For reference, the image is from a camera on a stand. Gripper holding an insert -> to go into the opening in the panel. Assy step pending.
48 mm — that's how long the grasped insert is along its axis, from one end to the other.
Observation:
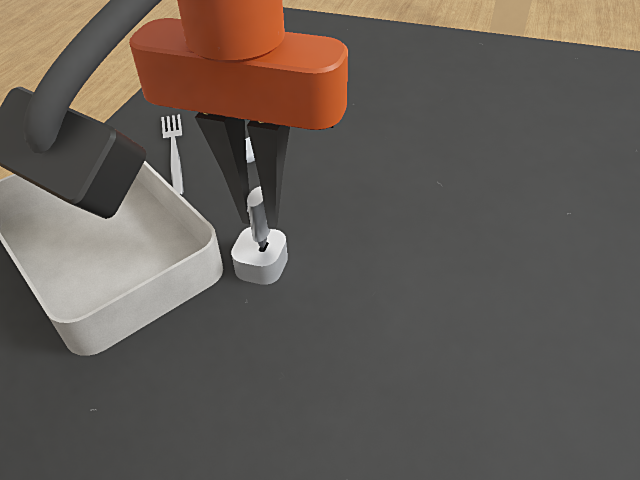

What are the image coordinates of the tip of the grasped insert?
[263, 245]
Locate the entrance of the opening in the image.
[263, 246]
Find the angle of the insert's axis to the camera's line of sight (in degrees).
44
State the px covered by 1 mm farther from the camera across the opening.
1.0
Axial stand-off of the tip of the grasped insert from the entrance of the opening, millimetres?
1.5 mm
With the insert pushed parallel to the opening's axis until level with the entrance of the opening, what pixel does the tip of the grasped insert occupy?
[263, 246]
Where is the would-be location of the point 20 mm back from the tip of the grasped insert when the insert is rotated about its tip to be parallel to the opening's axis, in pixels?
[260, 226]
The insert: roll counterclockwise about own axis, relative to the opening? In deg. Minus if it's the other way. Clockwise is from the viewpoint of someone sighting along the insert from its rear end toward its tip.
0
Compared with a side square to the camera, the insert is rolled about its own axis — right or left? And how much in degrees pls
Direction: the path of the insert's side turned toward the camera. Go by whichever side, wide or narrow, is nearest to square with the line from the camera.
26° left
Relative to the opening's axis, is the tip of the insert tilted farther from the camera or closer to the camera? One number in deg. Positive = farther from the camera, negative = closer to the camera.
0
